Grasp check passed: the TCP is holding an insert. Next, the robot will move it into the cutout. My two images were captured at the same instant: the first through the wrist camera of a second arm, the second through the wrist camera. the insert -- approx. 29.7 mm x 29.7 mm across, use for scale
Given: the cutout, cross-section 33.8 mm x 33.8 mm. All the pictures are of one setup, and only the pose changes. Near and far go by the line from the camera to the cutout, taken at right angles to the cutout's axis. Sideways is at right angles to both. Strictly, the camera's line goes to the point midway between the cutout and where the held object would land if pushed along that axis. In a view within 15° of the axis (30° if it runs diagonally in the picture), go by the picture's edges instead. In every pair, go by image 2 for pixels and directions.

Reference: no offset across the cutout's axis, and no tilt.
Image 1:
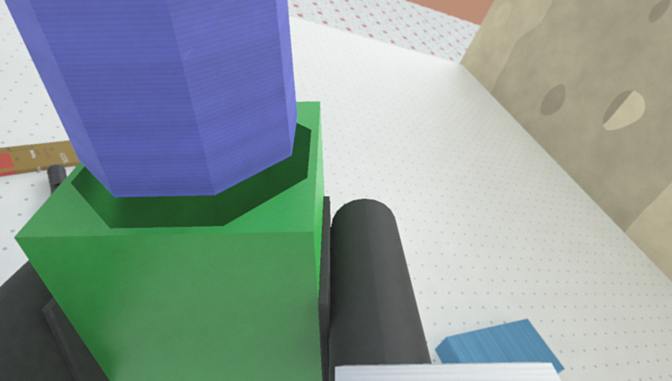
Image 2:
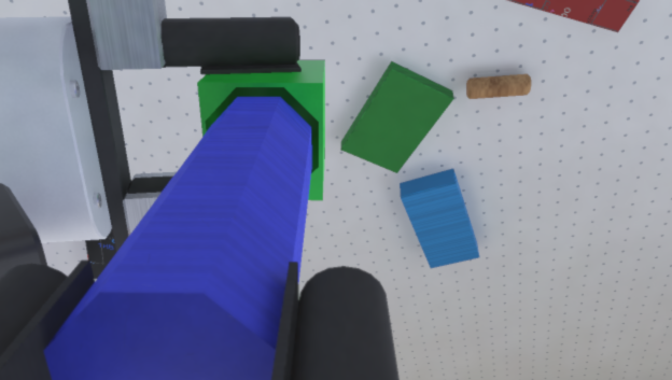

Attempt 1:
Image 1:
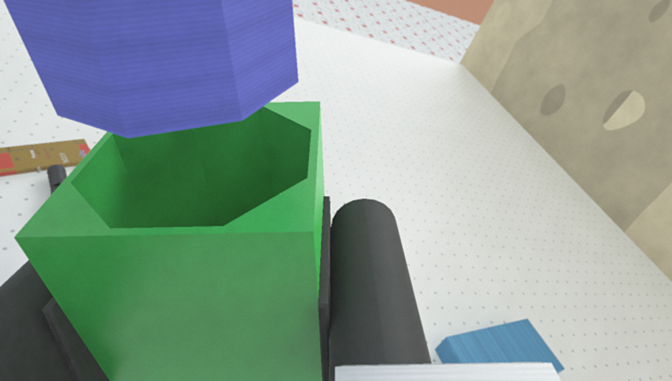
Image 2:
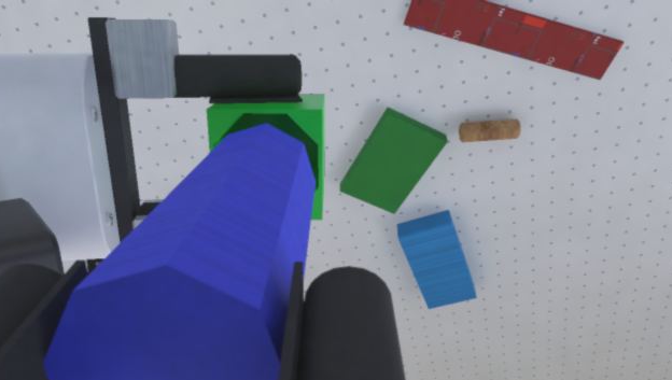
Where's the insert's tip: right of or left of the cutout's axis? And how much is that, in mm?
0.4 mm right
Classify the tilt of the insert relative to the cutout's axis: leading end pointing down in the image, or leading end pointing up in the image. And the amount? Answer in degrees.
0 degrees
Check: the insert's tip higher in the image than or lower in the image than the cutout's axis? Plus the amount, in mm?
0.2 mm lower
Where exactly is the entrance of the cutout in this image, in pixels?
x=266, y=166
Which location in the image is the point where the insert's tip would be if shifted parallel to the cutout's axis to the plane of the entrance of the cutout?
x=267, y=167

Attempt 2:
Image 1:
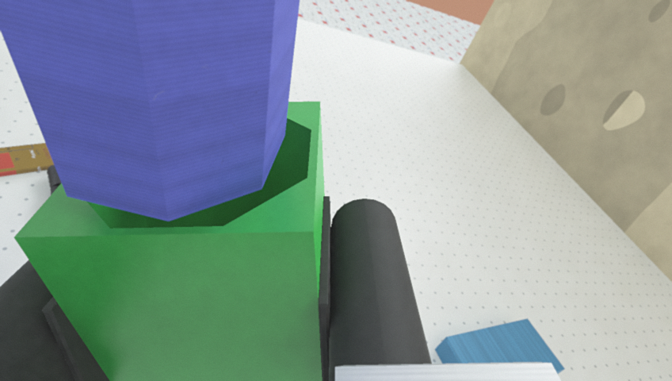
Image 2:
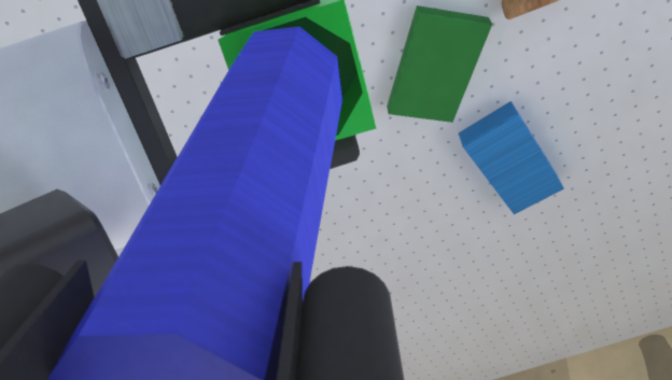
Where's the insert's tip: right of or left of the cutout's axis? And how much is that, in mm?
3.2 mm left
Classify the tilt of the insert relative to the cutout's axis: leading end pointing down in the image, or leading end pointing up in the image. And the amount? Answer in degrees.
13 degrees up
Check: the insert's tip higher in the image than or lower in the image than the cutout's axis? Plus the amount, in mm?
1.4 mm higher
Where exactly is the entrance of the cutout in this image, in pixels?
x=299, y=85
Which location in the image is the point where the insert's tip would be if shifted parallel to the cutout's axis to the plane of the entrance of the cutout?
x=288, y=80

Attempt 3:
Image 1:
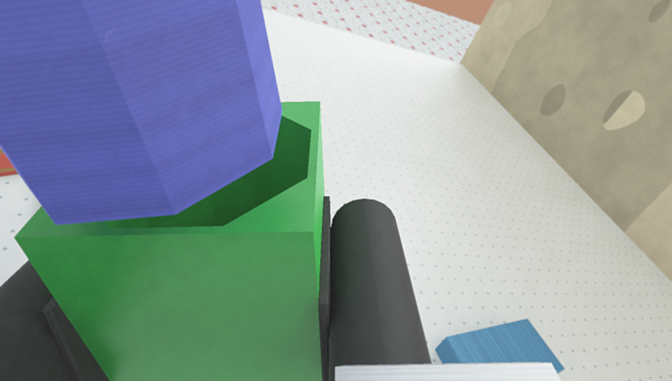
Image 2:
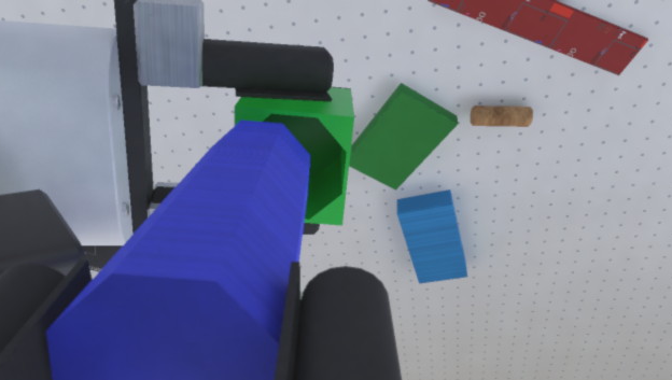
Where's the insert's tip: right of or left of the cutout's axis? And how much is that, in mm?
9.0 mm left
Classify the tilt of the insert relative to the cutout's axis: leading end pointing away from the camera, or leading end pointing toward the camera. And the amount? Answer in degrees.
5 degrees away
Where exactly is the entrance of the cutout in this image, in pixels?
x=291, y=168
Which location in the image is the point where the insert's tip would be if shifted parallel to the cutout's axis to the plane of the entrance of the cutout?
x=262, y=163
